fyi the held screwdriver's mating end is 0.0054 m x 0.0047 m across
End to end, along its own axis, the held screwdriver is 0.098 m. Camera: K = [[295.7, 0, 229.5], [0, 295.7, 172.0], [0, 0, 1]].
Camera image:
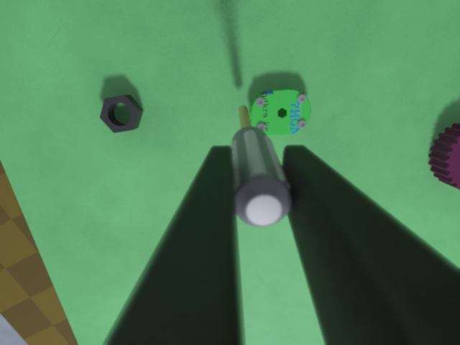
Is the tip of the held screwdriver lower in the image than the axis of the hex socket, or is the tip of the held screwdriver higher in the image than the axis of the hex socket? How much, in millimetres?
Higher, 2.1 mm

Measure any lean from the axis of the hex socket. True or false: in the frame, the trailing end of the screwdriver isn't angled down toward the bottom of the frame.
False

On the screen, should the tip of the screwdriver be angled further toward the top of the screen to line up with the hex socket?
No

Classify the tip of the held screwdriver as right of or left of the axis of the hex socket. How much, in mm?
Left, 22.3 mm

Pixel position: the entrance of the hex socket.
(282, 112)

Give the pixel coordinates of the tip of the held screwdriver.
(242, 109)

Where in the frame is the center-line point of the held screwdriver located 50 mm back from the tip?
(249, 142)

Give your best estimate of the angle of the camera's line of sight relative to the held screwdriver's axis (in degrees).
15 deg

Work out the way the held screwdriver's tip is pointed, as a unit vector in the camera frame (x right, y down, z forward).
[-0.02, -0.45, 0.89]

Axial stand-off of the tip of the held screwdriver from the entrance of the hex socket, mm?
Can't tell exactly from nearly end-on: about 0 to 10 mm. A side view would settle it.

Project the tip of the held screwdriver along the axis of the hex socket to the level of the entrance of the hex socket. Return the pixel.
(242, 109)
